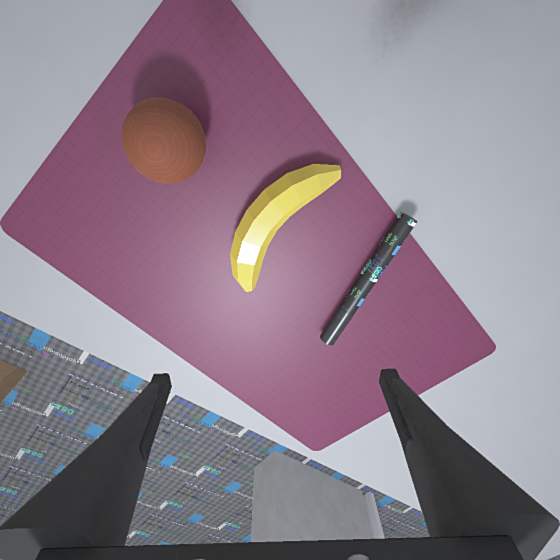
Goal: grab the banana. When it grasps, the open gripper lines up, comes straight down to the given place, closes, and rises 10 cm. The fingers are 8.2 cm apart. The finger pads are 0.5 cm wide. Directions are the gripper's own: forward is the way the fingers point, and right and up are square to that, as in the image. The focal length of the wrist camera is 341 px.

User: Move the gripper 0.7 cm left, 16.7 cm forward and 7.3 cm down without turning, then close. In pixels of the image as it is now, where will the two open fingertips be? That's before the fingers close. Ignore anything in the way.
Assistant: (222, 303) and (311, 301)

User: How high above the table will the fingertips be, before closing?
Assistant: 1.1 cm

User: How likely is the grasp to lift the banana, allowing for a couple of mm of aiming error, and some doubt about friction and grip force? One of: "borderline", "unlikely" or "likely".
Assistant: unlikely
